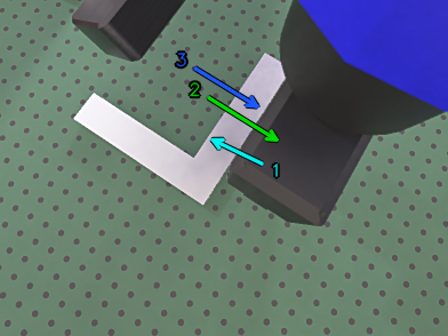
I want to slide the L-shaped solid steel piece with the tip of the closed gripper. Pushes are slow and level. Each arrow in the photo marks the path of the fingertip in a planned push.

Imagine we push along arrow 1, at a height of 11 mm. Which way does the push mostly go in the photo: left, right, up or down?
left

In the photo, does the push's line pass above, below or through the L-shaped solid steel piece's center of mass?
Through it

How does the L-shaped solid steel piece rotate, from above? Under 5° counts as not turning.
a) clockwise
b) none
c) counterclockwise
b
